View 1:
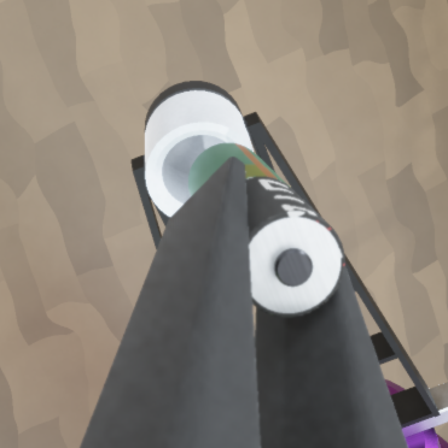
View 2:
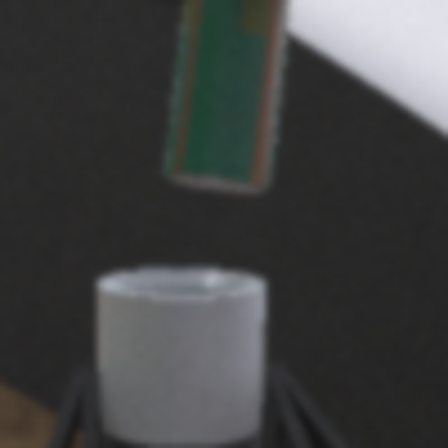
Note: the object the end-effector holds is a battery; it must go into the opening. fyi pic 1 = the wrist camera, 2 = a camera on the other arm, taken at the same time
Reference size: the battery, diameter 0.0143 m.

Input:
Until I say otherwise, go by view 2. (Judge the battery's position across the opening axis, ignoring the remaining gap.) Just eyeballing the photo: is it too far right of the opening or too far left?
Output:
It's too far right.
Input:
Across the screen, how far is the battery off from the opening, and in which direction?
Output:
4.6 mm to the right
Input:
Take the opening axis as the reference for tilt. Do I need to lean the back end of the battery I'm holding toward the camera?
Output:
Yes.
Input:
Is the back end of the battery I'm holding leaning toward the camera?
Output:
No.
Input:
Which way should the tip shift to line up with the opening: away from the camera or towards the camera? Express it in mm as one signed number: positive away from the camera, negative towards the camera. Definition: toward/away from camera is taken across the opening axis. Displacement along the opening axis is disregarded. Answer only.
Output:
-3.3
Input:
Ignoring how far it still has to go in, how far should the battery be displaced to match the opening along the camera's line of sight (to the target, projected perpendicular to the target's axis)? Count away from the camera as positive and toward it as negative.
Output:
-3.3 mm
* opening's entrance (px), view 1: (202, 174)
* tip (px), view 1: (226, 180)
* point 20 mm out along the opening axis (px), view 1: (209, 220)
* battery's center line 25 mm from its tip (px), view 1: (253, 215)
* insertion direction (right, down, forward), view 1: [-0.11, -0.39, 0.91]
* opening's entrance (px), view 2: (181, 282)
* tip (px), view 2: (216, 184)
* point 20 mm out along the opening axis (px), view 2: (180, 132)
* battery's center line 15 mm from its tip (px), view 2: (229, 76)
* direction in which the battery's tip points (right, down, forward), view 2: [-0.13, 0.99, 0.08]
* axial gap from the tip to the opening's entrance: 12.9 mm
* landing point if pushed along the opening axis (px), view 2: (215, 279)
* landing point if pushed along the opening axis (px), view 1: (220, 153)
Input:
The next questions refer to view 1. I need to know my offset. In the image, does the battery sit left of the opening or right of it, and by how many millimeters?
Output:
Right of it, 4.4 mm
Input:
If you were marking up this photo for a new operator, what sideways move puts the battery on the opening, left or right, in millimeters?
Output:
Left, 4.4 mm
